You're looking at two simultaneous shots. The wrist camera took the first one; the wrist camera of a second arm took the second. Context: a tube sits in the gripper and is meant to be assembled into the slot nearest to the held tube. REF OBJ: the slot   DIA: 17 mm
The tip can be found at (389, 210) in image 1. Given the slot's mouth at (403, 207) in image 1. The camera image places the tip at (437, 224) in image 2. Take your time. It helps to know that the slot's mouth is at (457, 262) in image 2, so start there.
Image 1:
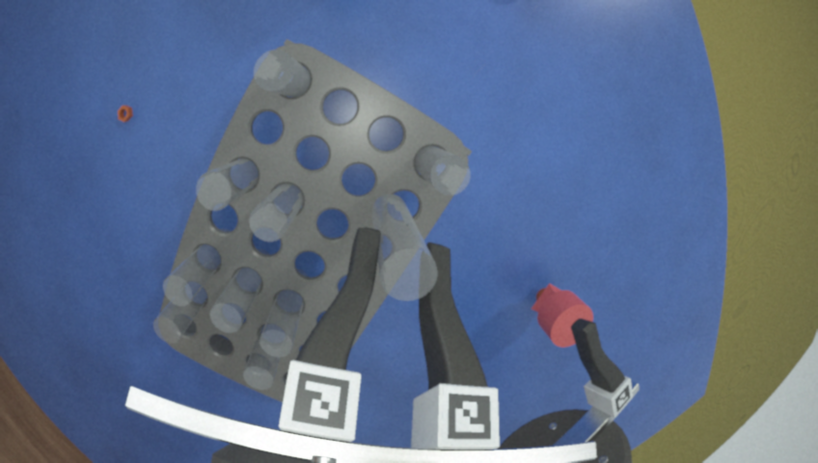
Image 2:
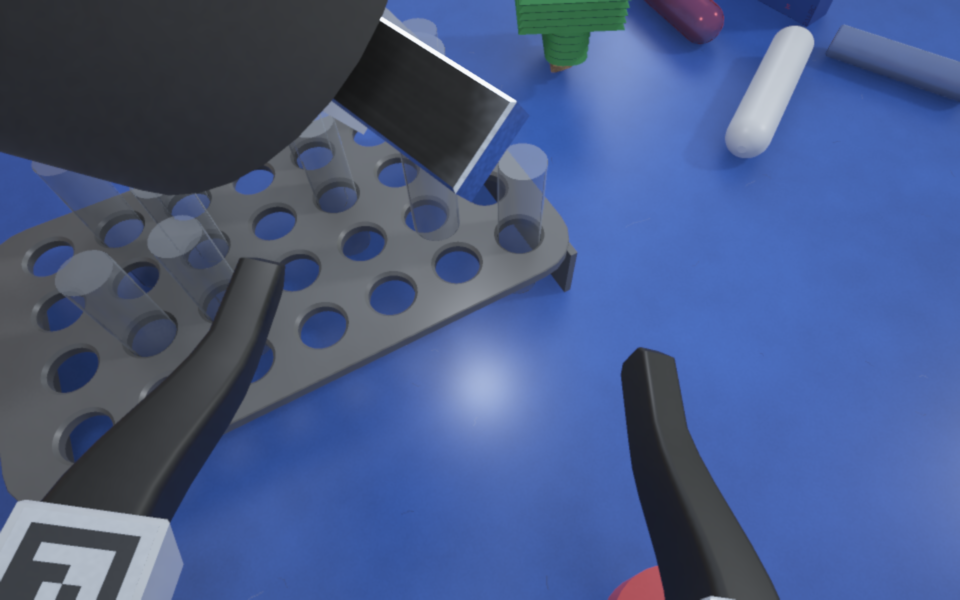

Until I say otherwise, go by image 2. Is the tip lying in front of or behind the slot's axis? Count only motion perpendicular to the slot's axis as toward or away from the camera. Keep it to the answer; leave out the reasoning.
Behind

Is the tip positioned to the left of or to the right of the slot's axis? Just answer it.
Left

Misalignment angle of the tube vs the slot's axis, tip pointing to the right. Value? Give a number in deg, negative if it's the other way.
0

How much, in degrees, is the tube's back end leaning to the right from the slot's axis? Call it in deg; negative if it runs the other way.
0
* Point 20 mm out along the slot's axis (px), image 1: (408, 218)
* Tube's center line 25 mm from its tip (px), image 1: (394, 227)
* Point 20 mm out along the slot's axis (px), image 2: (453, 229)
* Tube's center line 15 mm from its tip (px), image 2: (433, 196)
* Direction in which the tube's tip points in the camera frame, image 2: [0.03, 0.52, 0.85]
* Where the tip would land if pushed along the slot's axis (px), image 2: (440, 249)
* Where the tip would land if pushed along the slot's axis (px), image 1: (387, 203)
